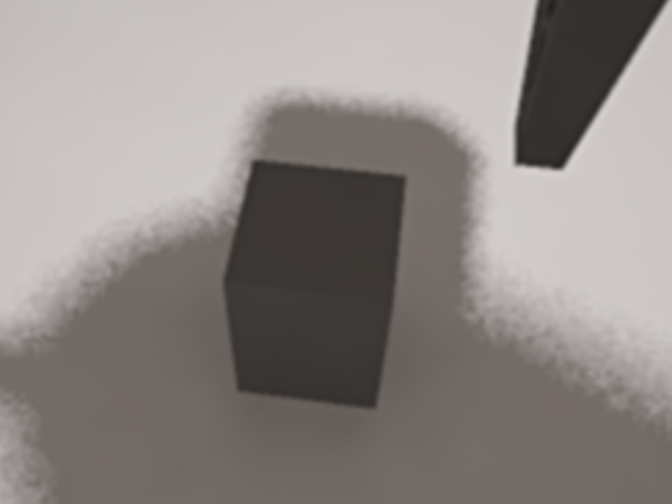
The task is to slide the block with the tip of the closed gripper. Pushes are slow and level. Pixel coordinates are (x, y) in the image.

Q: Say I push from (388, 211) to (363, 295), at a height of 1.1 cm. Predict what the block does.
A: It slides, and turns clockwise by about 25° (seen from above).
